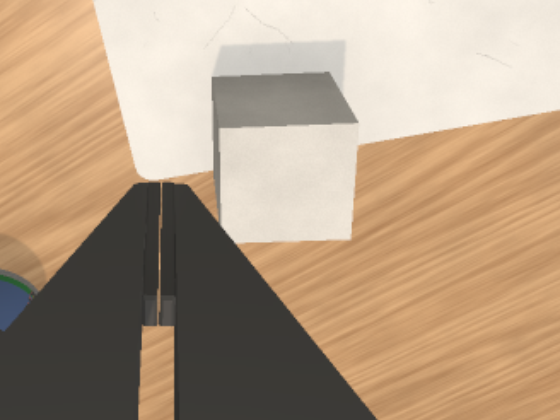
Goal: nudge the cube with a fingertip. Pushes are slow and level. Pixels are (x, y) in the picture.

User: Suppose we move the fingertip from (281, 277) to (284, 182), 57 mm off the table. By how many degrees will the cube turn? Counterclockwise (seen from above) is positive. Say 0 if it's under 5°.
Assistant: 0
